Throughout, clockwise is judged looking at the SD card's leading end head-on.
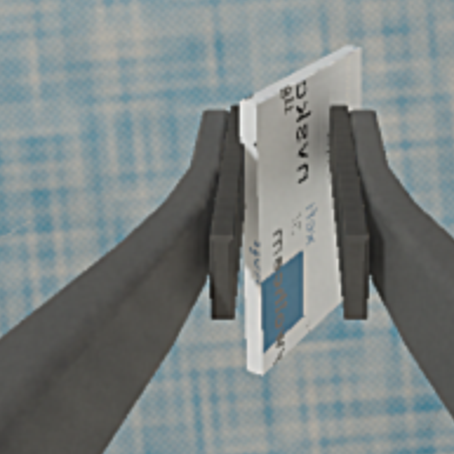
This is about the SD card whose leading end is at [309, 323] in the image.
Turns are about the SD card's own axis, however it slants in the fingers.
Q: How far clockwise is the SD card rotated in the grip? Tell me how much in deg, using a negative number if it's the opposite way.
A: -32

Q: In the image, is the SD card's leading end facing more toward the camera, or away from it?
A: Away
